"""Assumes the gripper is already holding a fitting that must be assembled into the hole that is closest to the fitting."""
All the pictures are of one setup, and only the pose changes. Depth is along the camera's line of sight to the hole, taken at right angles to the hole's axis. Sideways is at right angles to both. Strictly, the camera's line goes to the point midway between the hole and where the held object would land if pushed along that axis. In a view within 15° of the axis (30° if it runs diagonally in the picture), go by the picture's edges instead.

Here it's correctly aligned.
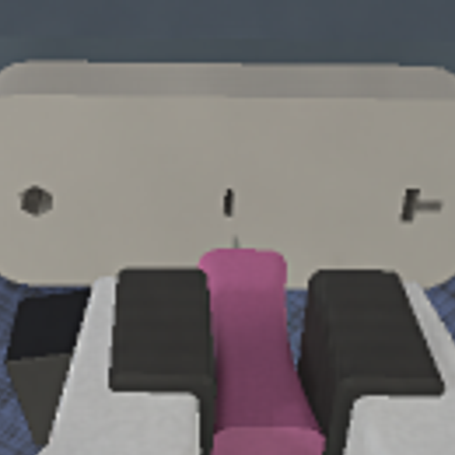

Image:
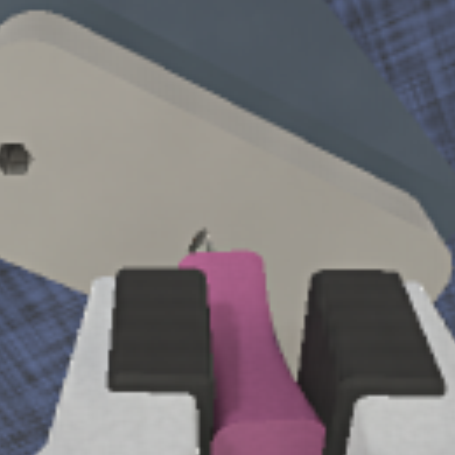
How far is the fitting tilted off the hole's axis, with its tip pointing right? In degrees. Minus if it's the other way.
-3
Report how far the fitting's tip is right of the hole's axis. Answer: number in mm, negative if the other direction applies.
1
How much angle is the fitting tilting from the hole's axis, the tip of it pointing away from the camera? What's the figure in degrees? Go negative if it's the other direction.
1
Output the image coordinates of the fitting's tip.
(208, 252)
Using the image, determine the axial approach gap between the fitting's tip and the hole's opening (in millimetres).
5 mm

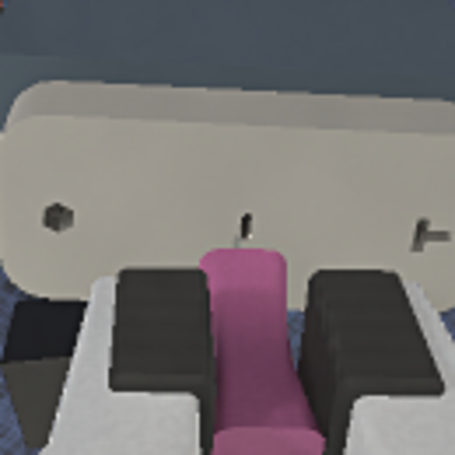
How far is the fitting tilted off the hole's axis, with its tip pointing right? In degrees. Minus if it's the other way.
0
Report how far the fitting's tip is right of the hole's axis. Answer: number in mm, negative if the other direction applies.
-2
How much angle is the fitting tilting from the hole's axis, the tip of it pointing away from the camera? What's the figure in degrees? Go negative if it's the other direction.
0
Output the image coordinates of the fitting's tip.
(235, 247)
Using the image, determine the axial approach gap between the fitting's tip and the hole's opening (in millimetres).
11 mm

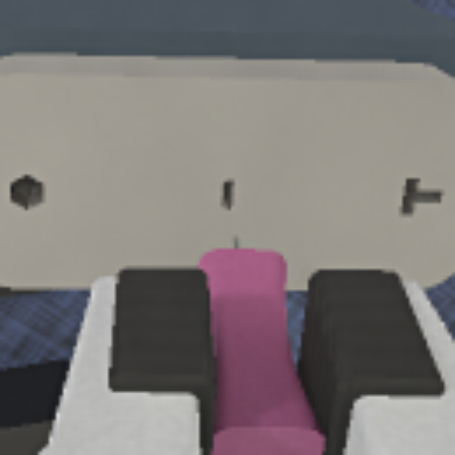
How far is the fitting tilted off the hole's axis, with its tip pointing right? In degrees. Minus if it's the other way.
7
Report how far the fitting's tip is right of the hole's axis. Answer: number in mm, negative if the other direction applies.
-2
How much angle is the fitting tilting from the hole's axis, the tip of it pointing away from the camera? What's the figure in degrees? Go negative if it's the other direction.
-6
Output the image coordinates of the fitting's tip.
(234, 247)
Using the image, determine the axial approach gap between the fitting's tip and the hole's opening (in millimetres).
8 mm

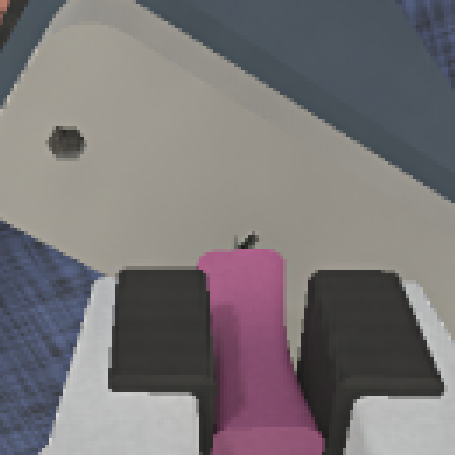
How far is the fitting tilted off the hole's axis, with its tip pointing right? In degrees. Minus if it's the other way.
-2
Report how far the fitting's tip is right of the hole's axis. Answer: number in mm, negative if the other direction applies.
-1
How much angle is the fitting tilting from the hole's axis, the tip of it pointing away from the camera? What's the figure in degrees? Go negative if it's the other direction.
0
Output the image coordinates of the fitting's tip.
(234, 247)
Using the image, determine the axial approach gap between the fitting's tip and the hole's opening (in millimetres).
2 mm

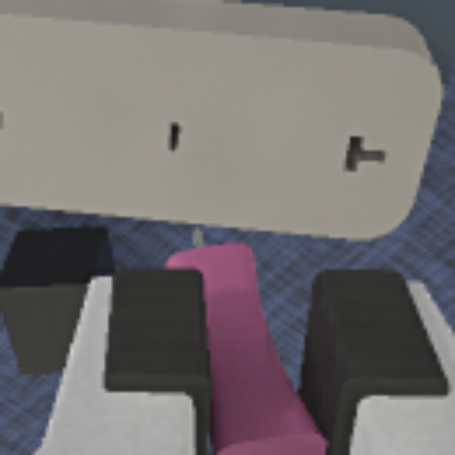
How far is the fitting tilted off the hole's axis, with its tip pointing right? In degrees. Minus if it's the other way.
-13
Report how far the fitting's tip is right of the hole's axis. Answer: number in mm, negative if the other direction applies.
4
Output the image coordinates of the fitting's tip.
(197, 239)
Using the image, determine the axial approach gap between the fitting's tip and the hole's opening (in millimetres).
17 mm

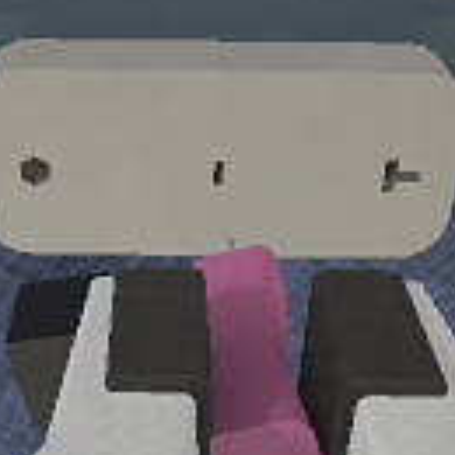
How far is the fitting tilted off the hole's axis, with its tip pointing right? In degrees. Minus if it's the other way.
0
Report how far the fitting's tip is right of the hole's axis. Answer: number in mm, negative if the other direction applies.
1
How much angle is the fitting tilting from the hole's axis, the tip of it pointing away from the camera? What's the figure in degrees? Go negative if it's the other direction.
0
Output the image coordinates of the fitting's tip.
(232, 248)
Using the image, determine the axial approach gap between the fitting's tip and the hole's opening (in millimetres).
18 mm

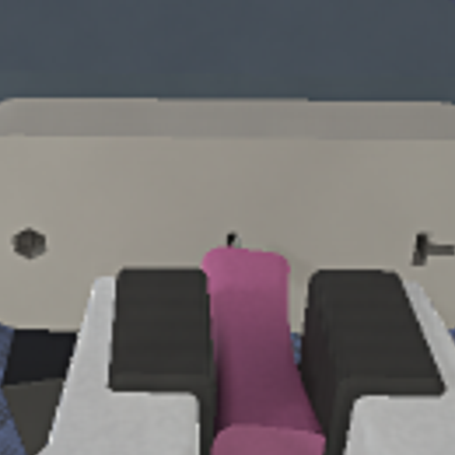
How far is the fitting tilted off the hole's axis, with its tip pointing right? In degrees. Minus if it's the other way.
0
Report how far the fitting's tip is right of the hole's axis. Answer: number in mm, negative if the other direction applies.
0
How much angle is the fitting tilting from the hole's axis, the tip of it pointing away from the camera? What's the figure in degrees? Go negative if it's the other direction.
0
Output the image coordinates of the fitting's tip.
(235, 247)
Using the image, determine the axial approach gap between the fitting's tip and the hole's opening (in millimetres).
3 mm
